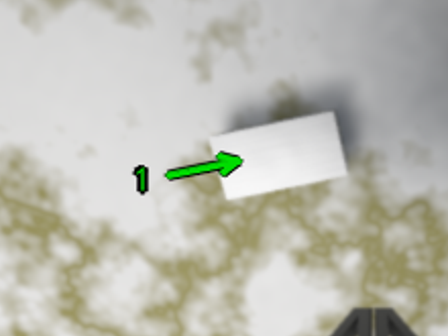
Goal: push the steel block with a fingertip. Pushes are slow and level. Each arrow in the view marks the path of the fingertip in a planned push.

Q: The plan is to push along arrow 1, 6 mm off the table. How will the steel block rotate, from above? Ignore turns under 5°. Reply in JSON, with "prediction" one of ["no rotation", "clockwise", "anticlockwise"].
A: {"prediction": "no rotation"}
